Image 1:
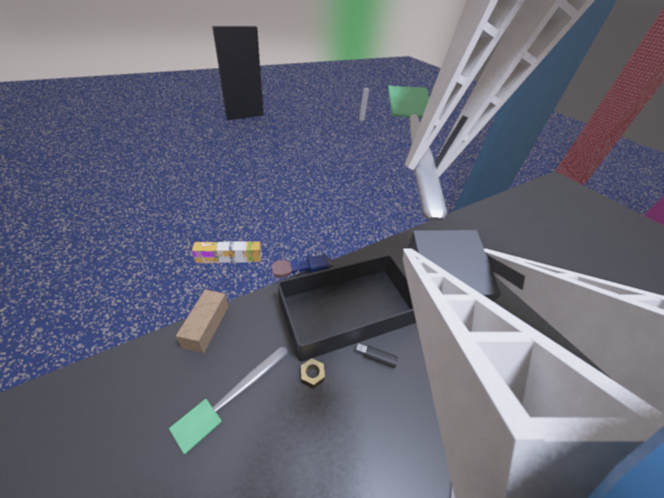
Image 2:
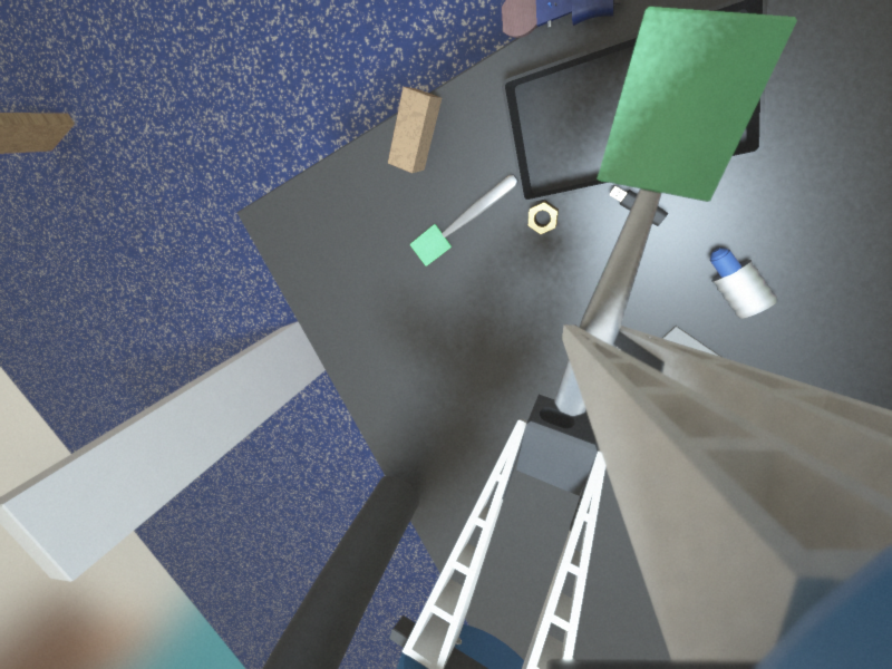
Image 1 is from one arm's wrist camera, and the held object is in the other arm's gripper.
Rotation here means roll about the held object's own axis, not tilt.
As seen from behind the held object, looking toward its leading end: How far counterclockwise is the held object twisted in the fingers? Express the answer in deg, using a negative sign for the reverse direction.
-25
